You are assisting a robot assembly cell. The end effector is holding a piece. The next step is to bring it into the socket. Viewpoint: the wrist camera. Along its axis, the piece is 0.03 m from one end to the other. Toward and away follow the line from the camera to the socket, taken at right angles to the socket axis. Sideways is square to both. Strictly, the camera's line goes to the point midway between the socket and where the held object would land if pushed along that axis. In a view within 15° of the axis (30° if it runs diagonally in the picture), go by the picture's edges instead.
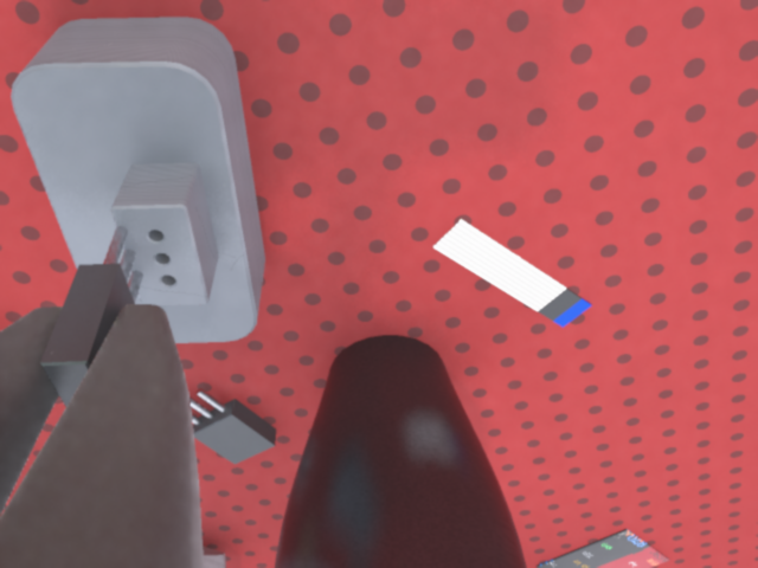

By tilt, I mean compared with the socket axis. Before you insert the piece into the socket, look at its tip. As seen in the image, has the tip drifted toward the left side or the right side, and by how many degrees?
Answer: The left side, 2 degrees
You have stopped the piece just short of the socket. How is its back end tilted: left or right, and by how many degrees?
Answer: Right, 2°
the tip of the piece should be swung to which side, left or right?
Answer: right
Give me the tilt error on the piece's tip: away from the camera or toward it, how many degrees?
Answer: Toward the camera, 3°
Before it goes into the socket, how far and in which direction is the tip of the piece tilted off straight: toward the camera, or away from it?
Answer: 3° toward the camera
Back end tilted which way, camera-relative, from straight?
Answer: Away from the camera.
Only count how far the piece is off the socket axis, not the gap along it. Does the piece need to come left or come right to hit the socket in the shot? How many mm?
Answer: Right, 5.4 mm
